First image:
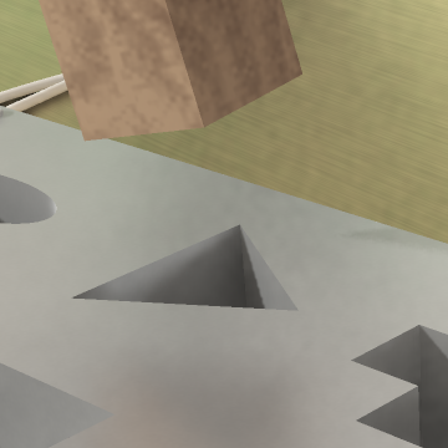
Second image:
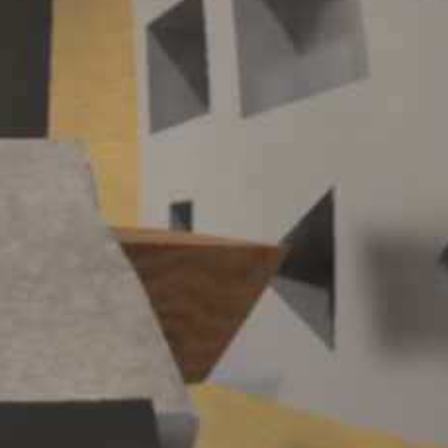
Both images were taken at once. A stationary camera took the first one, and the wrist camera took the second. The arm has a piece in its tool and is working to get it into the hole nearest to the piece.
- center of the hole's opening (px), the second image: [304, 269]
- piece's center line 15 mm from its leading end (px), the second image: [174, 288]
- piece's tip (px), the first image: [197, 113]
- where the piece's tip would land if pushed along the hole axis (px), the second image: [308, 282]
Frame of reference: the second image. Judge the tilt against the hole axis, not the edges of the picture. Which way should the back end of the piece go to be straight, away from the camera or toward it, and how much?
Away from the camera, 17 degrees.
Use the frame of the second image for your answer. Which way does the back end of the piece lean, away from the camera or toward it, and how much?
Toward the camera, 17 degrees.
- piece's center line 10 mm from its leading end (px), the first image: [180, 58]
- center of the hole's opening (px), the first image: [203, 276]
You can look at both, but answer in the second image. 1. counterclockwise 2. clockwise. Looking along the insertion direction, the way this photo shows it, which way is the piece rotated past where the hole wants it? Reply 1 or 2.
2
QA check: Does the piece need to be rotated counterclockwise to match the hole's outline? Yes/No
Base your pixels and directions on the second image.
Yes
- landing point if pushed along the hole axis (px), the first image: [211, 267]
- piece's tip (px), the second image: [216, 286]
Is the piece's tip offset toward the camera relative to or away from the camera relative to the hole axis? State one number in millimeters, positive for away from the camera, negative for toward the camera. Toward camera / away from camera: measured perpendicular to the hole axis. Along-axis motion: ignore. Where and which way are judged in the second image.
-1.4
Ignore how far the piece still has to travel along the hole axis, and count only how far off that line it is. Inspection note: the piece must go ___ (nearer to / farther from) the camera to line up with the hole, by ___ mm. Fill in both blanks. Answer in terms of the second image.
Farther from, 1.4 mm
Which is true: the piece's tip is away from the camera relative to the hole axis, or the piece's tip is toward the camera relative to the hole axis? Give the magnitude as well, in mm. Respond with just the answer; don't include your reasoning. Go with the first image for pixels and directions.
away, 3.4 mm
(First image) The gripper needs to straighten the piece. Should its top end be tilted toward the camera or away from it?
toward
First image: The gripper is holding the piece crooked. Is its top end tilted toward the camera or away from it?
away
